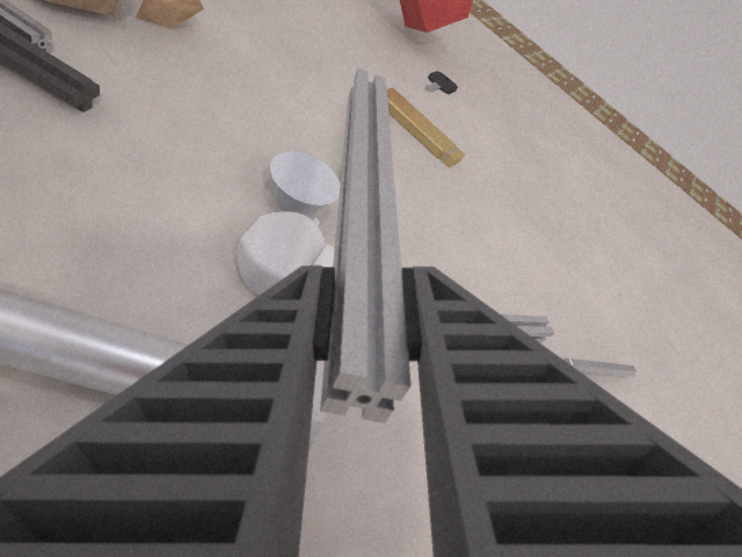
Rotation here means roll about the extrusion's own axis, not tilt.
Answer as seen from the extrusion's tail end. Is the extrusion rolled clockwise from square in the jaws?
yes

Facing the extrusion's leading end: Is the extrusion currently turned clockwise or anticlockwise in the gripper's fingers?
anticlockwise

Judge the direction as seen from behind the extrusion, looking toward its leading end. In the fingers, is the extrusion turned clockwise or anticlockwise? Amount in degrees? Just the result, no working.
19° clockwise

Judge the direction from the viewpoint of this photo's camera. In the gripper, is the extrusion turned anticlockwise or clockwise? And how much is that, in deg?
19° clockwise

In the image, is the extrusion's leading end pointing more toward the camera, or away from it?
away
